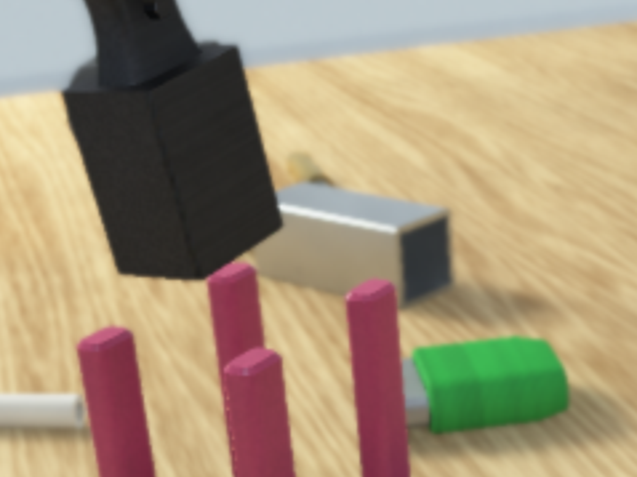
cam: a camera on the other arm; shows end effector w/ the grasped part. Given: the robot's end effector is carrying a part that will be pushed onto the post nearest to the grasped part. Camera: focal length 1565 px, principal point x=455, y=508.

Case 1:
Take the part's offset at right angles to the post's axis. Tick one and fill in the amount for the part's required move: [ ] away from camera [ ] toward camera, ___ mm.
Toward camera, 3 mm
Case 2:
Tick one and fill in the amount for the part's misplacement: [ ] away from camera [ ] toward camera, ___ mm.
Away from camera, 3 mm
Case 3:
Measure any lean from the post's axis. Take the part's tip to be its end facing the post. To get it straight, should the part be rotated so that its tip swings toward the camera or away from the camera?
Toward the camera
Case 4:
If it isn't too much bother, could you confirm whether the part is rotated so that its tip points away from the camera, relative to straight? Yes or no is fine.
Yes
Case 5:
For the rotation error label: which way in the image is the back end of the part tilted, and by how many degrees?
Left, 8°
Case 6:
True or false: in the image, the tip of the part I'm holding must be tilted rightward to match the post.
False
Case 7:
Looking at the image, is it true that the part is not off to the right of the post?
Yes
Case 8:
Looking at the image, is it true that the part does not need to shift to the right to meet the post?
No
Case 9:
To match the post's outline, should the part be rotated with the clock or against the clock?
against
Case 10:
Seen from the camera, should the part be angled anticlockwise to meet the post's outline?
Yes
